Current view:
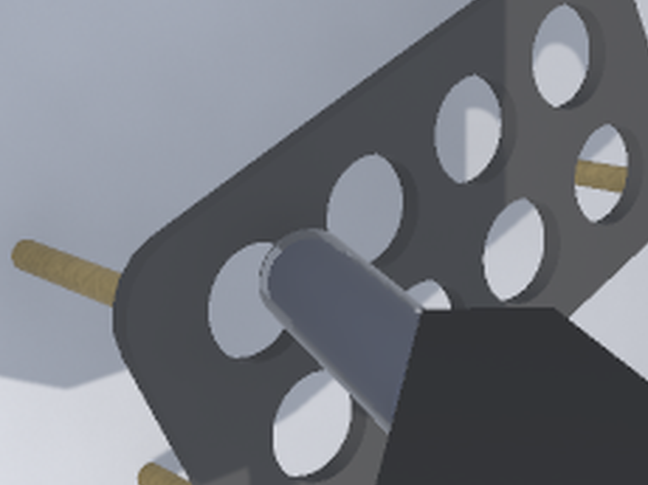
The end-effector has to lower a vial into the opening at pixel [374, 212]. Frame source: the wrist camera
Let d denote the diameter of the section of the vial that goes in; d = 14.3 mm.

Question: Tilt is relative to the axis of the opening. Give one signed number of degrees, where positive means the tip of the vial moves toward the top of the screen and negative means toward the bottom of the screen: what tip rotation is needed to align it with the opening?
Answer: -11
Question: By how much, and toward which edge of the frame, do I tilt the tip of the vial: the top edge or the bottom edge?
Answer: 11° toward the bottom edge
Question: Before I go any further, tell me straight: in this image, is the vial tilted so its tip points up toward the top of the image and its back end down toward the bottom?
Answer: Yes
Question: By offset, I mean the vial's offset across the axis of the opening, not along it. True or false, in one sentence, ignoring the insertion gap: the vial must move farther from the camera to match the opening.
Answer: True, it must move farther from the camera.
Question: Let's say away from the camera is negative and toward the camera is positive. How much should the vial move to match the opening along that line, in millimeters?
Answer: -13 mm
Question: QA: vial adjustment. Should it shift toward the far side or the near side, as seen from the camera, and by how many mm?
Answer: Far side, 13 mm
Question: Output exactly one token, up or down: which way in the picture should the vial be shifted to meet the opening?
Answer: up
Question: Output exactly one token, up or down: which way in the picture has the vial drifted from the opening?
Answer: down
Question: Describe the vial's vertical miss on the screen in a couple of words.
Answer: Too far down
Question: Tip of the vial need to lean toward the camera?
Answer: Yes
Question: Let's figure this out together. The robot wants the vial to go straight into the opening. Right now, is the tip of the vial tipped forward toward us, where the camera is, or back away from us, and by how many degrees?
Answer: Back away from us, 13 degrees.
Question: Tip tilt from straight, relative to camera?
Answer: 13° away from the camera.
